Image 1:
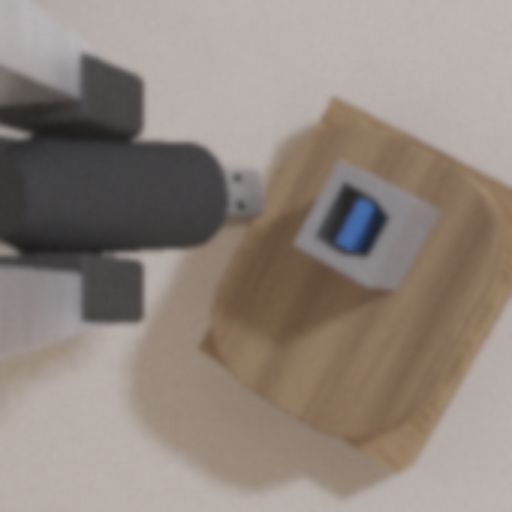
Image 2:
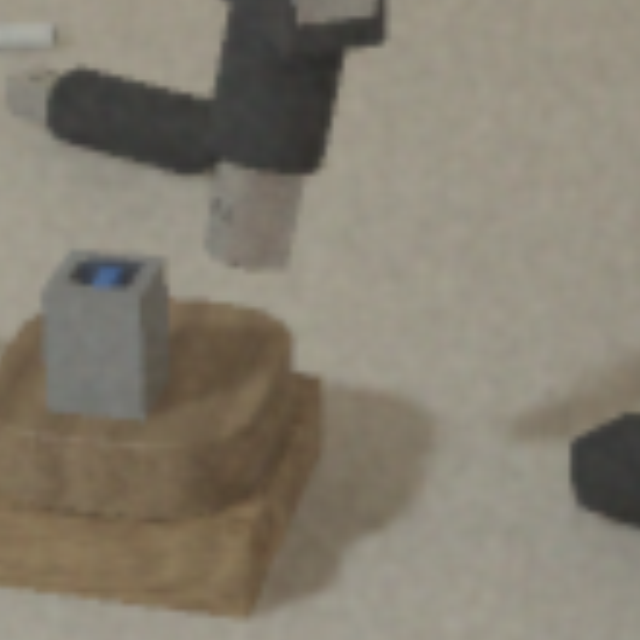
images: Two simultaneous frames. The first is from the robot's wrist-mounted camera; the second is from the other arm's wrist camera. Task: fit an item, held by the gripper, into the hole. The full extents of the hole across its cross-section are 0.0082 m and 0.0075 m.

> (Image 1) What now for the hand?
Swing the item's tail end 7° toward the top of the picture and 12° to the near side, pivoting on its tip. Twist it 35° clockwise, as seen from its tail end. Move the item 15 mm to the near side. Then slide it straight in.
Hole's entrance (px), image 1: [353, 223]
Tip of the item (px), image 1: [239, 195]
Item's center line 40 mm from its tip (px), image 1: [37, 196]
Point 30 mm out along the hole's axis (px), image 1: [280, 206]
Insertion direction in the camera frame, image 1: [0.40, 0.01, 0.92]
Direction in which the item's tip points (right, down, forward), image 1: [0.59, -0.07, 0.80]
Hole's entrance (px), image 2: [104, 272]
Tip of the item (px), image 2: [242, 260]
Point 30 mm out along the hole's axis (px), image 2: [94, 25]
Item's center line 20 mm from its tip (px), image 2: [275, 90]
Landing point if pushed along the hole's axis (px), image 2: [242, 269]
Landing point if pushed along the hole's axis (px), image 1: [242, 196]

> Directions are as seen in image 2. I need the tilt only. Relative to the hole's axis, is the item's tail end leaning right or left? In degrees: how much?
Right, 11°
